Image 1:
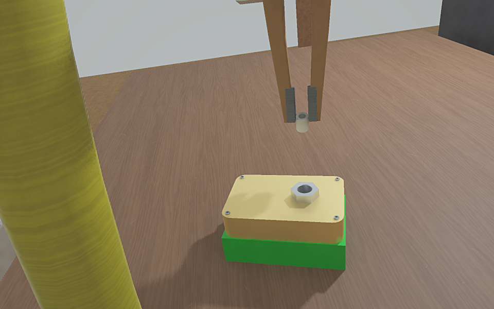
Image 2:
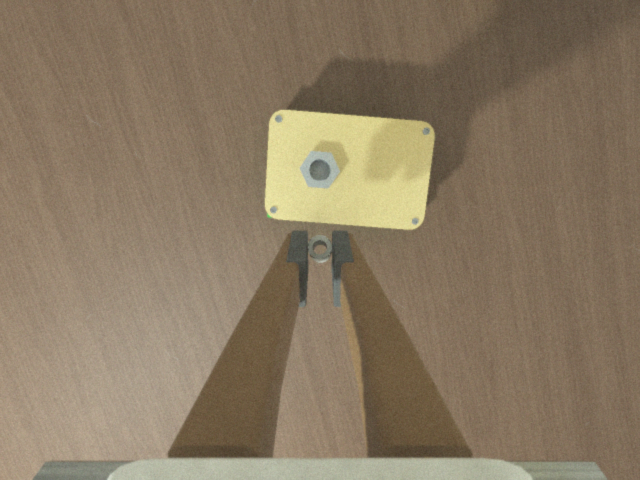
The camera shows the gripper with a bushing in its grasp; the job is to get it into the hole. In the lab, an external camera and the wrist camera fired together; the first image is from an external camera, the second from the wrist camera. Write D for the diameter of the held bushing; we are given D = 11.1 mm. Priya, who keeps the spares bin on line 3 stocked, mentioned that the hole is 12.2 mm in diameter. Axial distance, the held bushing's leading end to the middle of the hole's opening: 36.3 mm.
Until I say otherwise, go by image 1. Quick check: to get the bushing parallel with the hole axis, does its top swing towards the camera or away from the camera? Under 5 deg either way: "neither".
Away
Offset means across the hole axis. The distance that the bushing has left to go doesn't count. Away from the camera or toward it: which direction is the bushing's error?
Away from the camera.
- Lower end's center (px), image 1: (302, 128)
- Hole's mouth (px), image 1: (304, 188)
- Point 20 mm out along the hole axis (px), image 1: (303, 168)
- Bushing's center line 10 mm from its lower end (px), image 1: (302, 119)
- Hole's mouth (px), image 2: (319, 169)
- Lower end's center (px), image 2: (320, 251)
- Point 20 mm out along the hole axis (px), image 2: (319, 167)
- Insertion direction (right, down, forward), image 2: [0.00, -0.16, 0.99]
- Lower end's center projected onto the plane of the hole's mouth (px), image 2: (320, 239)
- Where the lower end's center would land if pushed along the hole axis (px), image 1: (304, 163)
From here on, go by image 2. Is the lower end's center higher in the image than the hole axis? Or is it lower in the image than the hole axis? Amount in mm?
Lower, 40.7 mm
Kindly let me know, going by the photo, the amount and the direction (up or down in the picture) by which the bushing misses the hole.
Down, 40.7 mm
